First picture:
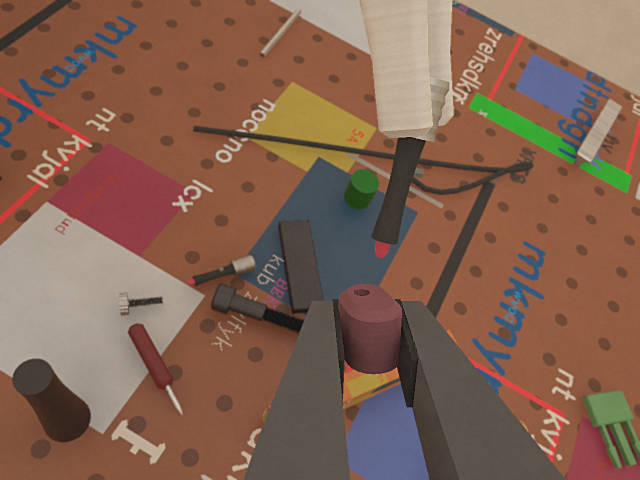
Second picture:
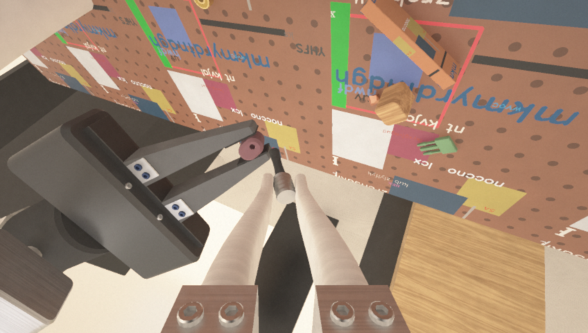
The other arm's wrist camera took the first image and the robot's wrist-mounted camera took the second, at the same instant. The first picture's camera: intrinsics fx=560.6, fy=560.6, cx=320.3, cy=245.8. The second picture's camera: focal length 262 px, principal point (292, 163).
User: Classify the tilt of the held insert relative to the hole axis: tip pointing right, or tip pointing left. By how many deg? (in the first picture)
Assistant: 12.9° left

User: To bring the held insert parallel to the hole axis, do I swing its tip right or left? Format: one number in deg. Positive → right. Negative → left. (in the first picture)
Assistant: +12.9

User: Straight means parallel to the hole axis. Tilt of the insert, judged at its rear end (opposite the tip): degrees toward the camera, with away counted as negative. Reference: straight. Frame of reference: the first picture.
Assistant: -6.8°

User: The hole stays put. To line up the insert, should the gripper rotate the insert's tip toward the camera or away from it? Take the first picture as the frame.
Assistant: Rotate the tip 6.8° away from the camera.
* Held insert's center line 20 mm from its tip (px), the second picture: (278, 166)
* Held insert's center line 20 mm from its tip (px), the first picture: (399, 184)
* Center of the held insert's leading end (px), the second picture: (273, 148)
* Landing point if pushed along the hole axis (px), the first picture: (379, 270)
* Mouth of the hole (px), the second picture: (252, 147)
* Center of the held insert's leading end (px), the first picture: (379, 256)
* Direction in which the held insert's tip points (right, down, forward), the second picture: [-0.21, -0.60, 0.77]
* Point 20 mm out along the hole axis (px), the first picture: (363, 215)
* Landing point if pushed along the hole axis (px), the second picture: (273, 145)
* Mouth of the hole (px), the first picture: (361, 292)

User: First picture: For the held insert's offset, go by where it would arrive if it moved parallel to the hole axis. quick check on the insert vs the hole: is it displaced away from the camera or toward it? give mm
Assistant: away from the camera, 13.8 mm

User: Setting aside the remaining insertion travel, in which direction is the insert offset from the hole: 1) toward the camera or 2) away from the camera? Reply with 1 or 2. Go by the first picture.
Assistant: 2

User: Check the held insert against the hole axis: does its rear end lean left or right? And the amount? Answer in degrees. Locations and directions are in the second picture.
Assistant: 12.4° right

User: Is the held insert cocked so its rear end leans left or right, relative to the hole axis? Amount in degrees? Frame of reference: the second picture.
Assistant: 12.4° right
